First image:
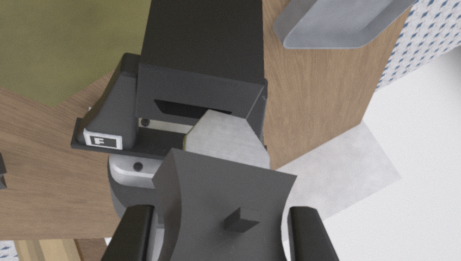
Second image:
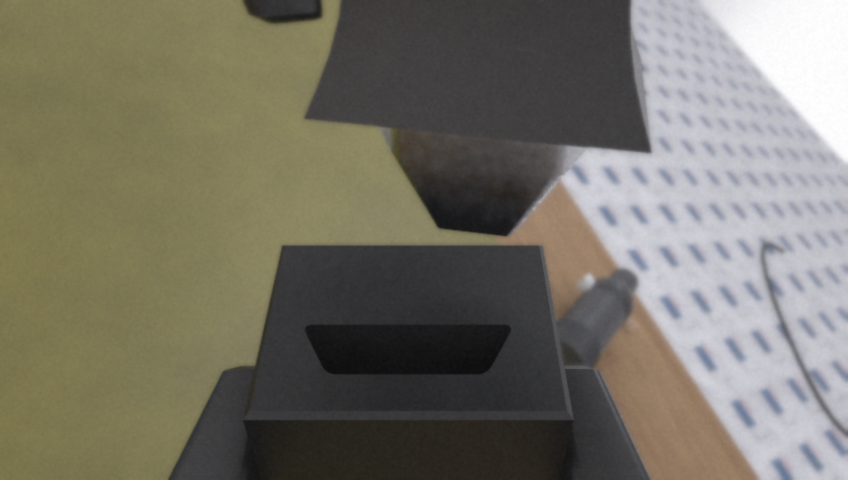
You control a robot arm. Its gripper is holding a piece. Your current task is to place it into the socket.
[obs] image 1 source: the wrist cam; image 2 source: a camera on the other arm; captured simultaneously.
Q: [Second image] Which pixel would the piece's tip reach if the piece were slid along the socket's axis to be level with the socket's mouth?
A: (471, 272)
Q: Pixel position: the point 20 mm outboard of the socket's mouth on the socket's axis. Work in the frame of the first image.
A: (187, 163)
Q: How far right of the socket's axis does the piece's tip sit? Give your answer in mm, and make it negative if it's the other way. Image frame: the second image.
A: +8
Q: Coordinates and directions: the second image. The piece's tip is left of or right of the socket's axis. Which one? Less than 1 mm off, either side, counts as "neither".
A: Right
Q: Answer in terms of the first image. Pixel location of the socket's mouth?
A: (192, 111)
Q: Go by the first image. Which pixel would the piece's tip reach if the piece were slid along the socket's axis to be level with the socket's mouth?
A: (225, 93)
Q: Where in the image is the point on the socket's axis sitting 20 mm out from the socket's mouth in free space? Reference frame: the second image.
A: (403, 232)
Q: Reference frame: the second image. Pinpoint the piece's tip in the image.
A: (474, 224)
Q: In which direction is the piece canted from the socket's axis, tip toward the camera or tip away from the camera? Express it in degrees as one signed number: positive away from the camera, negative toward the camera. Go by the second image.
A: -1
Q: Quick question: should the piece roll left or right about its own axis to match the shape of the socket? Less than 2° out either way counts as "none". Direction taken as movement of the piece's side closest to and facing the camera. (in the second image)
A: Right
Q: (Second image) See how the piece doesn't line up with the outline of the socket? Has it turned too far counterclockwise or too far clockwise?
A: clockwise
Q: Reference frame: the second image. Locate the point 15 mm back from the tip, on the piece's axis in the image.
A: (480, 128)
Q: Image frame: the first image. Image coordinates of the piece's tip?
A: (225, 117)
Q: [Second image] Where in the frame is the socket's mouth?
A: (407, 348)
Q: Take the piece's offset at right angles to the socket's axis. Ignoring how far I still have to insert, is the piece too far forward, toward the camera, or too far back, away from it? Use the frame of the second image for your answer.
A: It's too far back.
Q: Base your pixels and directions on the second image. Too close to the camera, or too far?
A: Too far.
